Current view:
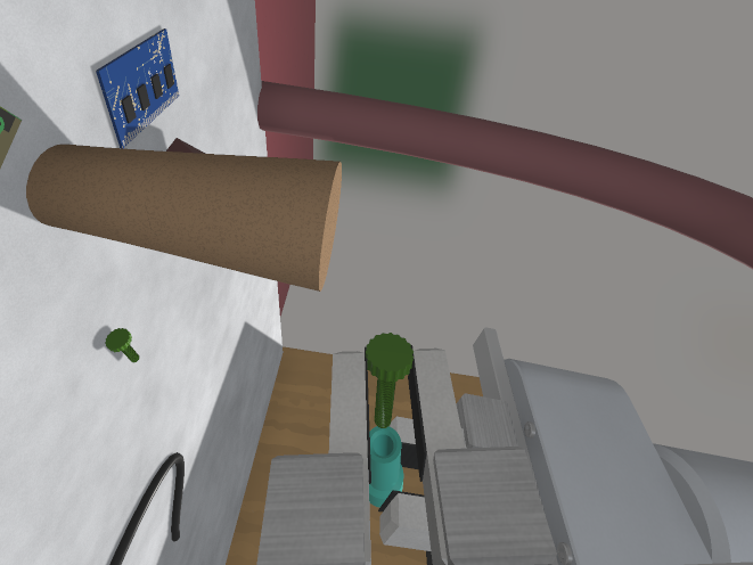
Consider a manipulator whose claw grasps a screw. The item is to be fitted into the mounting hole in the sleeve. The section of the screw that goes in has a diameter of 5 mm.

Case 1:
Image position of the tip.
(382, 420)
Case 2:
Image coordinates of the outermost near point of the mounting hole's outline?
(383, 454)
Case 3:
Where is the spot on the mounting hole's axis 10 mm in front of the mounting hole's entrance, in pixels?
(383, 426)
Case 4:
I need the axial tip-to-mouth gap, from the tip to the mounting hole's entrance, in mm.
7.3 mm
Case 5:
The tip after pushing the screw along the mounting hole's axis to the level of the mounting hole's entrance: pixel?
(382, 433)
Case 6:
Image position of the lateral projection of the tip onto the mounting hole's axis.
(383, 431)
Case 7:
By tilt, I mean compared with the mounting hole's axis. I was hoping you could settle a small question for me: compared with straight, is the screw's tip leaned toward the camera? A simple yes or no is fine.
Yes
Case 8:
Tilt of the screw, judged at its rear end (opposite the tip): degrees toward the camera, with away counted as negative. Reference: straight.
-5°
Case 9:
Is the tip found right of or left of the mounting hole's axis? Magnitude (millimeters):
left, 0.4 mm
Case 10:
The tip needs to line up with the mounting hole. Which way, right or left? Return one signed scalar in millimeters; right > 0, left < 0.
0.4
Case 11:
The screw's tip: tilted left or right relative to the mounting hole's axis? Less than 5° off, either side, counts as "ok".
ok
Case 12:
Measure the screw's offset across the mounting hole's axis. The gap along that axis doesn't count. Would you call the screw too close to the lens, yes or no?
No
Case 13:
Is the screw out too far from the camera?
Yes
